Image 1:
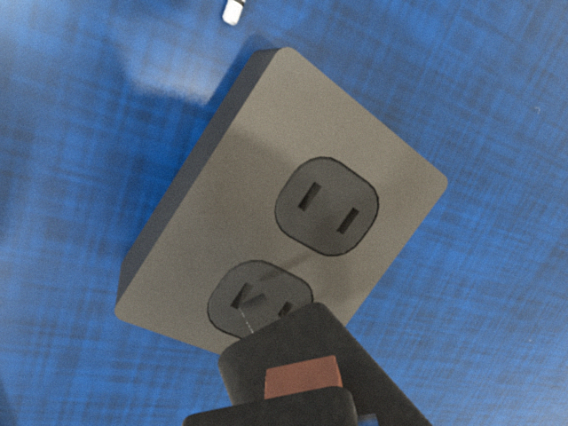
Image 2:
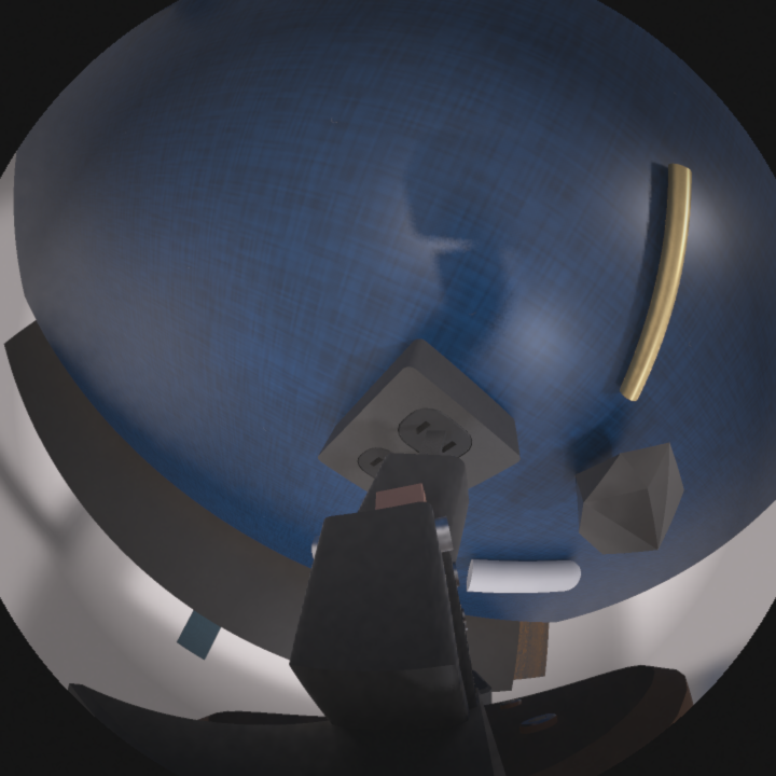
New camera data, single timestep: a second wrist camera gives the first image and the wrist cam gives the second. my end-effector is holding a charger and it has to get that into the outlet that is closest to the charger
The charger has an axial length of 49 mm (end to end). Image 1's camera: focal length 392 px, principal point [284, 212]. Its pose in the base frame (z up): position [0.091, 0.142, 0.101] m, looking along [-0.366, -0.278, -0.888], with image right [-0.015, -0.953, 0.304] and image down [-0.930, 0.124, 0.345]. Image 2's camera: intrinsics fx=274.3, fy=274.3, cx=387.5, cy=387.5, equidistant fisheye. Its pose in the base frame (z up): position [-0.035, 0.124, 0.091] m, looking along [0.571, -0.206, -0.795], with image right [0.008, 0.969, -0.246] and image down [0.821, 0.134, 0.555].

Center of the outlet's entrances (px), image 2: [434, 437]
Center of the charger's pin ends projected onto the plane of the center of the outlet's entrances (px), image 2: [441, 437]
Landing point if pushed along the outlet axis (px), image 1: [254, 309]
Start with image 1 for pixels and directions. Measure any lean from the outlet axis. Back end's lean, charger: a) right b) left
a
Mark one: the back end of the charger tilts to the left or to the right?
right
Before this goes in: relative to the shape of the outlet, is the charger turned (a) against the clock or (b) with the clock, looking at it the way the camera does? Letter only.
b
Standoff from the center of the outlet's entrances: 4.4 mm
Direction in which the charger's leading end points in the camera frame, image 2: [0.34, -0.53, 0.78]
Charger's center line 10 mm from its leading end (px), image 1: [274, 347]
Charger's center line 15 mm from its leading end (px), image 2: [429, 479]
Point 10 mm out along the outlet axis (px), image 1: [273, 329]
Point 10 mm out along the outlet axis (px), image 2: [431, 458]
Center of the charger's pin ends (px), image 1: [259, 320]
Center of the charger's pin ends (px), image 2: [439, 445]
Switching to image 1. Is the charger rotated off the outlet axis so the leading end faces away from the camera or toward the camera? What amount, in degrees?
3 degrees toward
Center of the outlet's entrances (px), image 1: [262, 305]
